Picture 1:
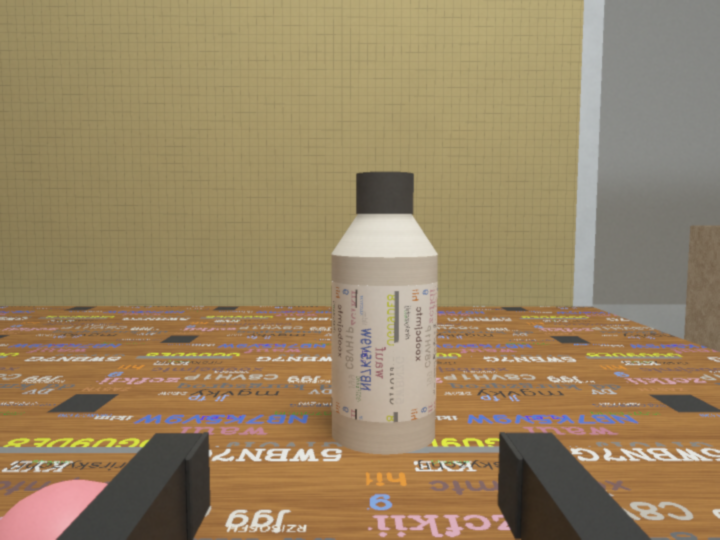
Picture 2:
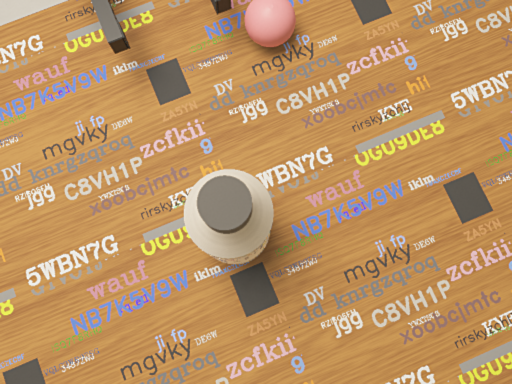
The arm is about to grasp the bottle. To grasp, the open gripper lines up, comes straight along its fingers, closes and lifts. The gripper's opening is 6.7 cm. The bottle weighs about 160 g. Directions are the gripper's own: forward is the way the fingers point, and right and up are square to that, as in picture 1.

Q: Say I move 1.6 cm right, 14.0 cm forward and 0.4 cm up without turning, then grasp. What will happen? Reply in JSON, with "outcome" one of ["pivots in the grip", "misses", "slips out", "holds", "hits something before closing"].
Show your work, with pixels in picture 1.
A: Open fingertips: [319, 331] and [457, 331]
Their height above the table: 5.3 cm
Way in: clear.
The fingers overlap it by 2.1 cm from their tips.
Width at the pads: 4.9 cm
Once gripped, the pads press on it about 15° from head-on.
Weight: about 160 g
Center of mass: [383, 325]
The pads can hold that.
Answer: {"outcome": "holds"}

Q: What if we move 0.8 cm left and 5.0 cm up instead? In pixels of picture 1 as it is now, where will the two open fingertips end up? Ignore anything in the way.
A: [170, 253] and [469, 254]

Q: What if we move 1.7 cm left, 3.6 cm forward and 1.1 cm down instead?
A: [184, 452] and [408, 451]

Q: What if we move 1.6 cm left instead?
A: [139, 468] and [428, 468]

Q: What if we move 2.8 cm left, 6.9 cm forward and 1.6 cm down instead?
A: [182, 425] and [369, 425]

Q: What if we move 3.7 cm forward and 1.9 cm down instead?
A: [243, 474] and [464, 474]

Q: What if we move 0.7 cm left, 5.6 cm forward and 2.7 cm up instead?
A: [230, 314] and [434, 314]

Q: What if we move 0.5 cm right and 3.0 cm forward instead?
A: [253, 422] and [487, 421]
